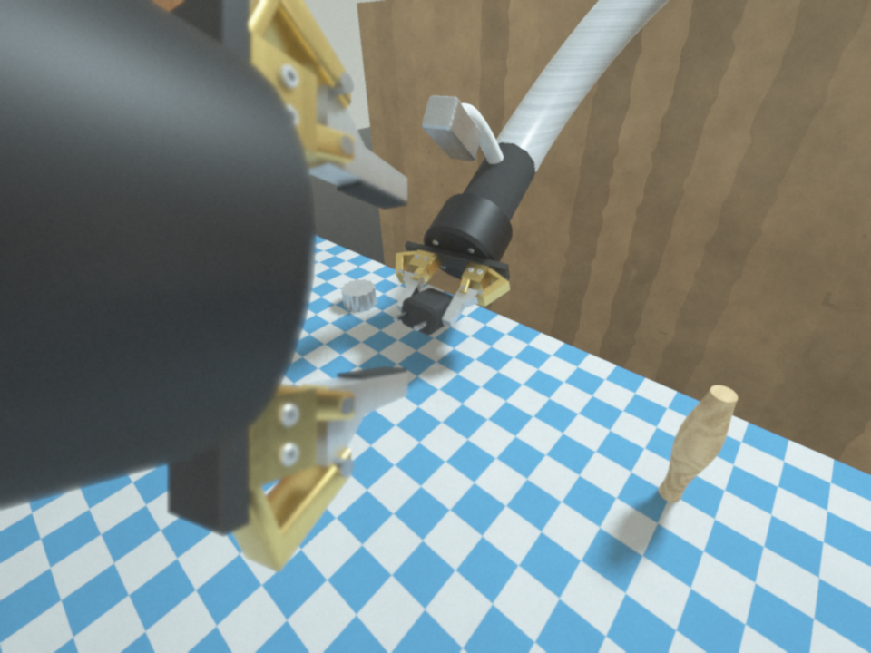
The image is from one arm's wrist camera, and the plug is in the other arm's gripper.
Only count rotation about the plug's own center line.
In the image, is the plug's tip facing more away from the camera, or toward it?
Toward
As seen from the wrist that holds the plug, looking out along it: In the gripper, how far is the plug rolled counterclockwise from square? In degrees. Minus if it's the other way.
6
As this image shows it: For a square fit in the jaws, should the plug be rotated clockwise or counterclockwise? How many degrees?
Counterclockwise, 6°
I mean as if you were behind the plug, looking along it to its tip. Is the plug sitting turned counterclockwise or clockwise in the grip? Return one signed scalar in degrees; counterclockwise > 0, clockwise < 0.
6
